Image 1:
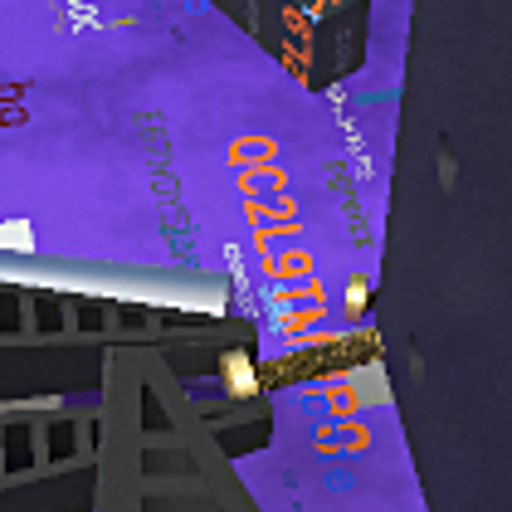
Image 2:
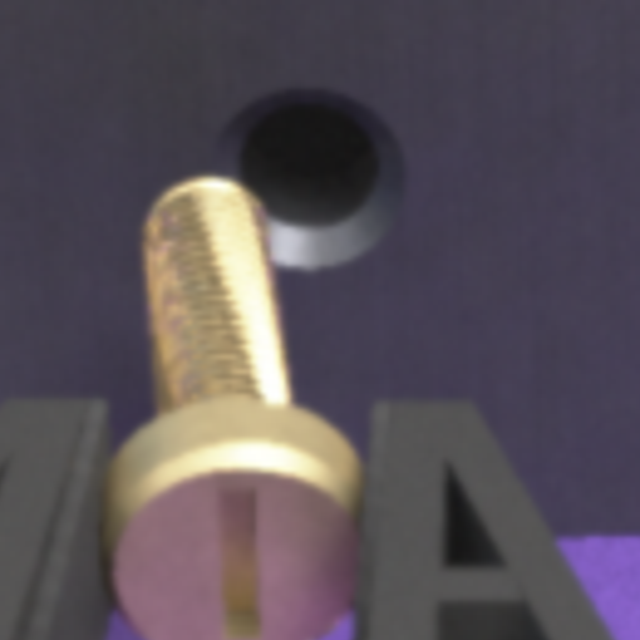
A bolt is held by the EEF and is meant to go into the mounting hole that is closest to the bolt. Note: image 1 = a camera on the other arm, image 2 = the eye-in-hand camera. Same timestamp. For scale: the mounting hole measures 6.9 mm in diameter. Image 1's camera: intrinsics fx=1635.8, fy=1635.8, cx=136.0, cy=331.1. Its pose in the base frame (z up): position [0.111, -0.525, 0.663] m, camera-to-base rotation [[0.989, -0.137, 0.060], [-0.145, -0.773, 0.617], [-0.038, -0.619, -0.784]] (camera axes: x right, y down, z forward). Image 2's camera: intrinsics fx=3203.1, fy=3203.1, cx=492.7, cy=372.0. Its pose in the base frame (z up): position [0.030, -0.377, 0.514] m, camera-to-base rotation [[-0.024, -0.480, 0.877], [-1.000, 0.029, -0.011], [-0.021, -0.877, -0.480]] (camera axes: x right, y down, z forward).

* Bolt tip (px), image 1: (378, 343)
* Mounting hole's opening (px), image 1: (415, 361)
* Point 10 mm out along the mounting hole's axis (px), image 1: (355, 369)
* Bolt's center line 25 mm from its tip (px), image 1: (234, 385)
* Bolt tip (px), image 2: (206, 230)
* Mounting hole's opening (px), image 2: (307, 178)
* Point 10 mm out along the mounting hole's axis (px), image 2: (301, 271)
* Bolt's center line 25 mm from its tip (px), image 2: (238, 551)
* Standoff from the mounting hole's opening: 5.0 mm
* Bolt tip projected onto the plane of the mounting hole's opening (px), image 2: (212, 185)
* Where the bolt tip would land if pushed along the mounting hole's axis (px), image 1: (408, 339)

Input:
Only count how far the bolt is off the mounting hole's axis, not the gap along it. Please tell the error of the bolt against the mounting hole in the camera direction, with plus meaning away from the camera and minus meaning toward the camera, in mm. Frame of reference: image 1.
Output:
+2.9 mm

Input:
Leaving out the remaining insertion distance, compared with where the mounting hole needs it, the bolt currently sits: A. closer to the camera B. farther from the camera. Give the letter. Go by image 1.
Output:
B

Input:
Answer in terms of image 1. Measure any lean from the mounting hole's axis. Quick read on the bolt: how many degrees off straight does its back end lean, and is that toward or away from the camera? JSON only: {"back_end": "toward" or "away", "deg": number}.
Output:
{"back_end": "away", "deg": 2}

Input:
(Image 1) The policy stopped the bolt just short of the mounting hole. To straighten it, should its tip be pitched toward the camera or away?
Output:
Its tip should be pitched away from the camera.

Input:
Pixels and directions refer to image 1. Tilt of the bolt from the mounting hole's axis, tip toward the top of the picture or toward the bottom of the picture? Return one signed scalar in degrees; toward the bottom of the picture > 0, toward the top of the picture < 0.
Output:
-8

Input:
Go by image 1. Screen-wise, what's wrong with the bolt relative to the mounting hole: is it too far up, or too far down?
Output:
It's too far up on the screen.

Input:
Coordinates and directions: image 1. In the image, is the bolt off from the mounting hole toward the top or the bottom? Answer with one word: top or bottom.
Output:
top
